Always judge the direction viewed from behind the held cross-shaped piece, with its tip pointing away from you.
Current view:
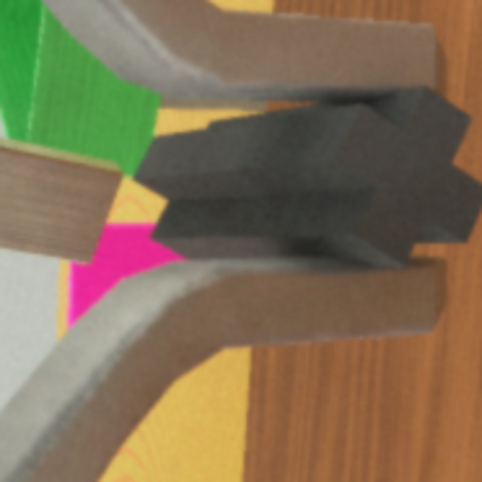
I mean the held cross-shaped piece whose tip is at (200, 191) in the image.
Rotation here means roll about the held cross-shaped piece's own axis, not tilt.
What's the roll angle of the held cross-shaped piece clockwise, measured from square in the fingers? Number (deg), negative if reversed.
29
